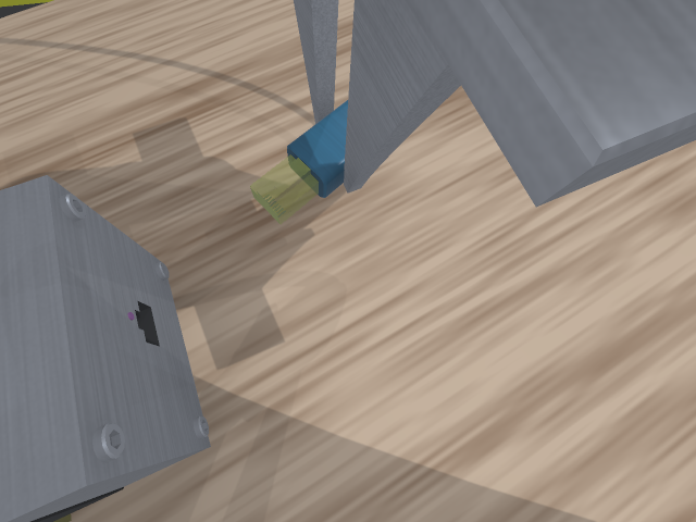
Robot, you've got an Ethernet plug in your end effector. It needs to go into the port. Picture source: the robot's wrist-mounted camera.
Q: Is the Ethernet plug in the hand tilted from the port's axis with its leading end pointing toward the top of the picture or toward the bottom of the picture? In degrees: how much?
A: down, 19°
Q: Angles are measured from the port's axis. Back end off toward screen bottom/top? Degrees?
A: Toward screen top, 19°
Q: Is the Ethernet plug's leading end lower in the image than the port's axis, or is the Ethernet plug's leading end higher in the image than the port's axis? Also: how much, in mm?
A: higher, 18.2 mm
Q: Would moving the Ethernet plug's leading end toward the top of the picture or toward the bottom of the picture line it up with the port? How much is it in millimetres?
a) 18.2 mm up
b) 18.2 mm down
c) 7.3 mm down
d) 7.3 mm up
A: b
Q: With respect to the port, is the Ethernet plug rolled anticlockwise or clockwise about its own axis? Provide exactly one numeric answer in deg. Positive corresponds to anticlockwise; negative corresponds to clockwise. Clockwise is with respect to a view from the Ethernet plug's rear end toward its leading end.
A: 8
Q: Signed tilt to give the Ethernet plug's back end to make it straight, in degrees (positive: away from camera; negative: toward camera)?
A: -10°
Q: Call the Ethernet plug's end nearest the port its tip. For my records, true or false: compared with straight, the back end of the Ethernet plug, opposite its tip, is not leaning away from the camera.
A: False
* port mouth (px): (148, 323)
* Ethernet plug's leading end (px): (265, 206)
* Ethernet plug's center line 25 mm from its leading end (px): (330, 153)
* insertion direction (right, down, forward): [-0.92, 0.37, -0.14]
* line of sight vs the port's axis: 68°
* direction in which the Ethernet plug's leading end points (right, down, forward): [-0.71, 0.66, -0.25]
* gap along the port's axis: 40.0 mm
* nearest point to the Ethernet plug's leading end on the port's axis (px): (290, 266)
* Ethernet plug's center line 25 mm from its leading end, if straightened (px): (348, 175)
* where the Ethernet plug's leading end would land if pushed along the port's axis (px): (119, 260)
